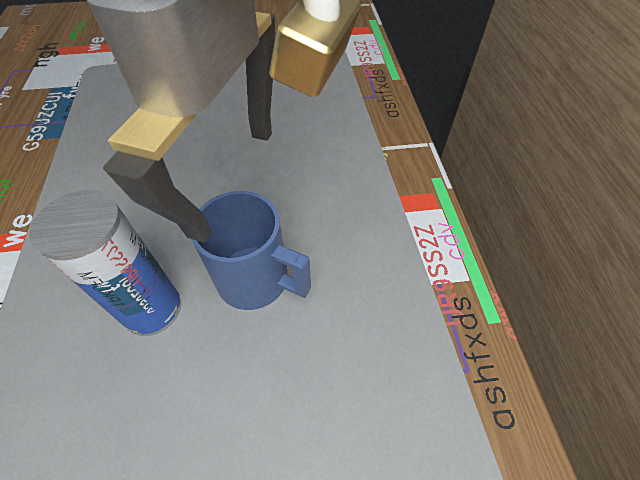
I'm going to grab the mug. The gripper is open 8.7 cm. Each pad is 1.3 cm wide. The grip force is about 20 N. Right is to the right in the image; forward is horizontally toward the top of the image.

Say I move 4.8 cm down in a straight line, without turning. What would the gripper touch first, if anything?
Nothing
